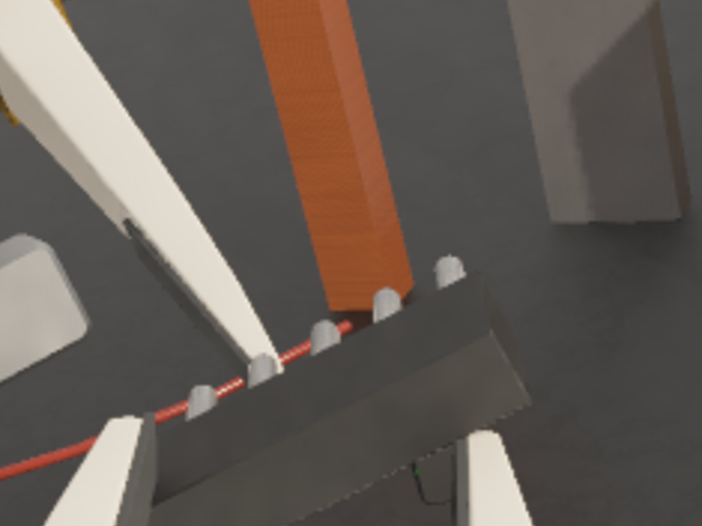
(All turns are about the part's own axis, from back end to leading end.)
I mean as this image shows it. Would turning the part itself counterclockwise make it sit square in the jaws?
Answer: No
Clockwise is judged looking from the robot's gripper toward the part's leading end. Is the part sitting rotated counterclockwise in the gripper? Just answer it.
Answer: Yes
